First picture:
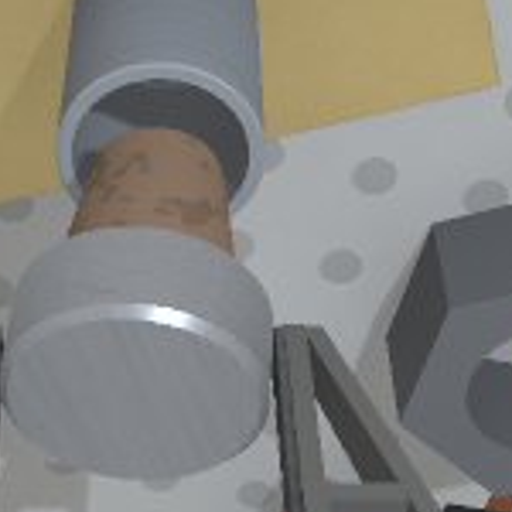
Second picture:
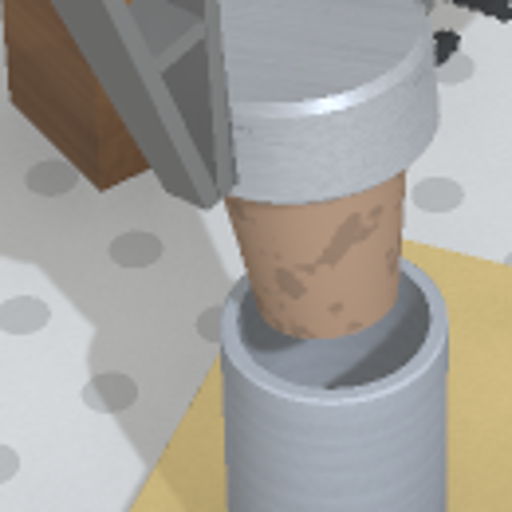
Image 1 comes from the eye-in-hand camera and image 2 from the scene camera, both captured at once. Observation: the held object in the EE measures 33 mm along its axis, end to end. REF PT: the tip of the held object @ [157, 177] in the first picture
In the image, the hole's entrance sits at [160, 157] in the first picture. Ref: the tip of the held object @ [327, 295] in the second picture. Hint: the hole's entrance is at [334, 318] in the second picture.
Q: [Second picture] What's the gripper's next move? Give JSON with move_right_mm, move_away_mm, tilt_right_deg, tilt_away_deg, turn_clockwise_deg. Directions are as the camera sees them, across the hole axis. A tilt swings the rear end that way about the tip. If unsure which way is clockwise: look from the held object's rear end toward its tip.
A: {"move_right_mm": 0.6, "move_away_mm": -0.7, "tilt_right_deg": 5, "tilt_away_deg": -8, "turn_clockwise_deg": 0}
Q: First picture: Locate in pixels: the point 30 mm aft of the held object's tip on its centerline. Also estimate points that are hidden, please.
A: [135, 382]
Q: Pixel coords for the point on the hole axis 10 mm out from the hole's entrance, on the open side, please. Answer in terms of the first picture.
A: [158, 208]
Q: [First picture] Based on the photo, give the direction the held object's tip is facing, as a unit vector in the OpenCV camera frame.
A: [0.08, -0.74, 0.66]
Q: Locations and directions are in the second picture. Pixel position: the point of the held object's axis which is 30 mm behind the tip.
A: [299, 55]
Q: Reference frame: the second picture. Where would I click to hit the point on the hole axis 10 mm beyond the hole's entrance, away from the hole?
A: [332, 249]
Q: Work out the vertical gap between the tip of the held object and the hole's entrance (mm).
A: 2.7 mm
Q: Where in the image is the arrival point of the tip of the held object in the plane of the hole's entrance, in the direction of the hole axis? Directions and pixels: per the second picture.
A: [328, 313]
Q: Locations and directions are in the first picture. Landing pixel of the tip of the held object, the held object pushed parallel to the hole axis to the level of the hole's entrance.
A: [158, 164]
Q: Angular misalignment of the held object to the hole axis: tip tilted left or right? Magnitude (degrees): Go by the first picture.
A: right, 3°
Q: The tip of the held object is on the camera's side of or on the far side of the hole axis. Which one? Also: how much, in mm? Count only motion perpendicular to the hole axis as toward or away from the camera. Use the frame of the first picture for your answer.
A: far side, 0.9 mm
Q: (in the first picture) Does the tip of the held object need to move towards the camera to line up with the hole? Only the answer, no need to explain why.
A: yes
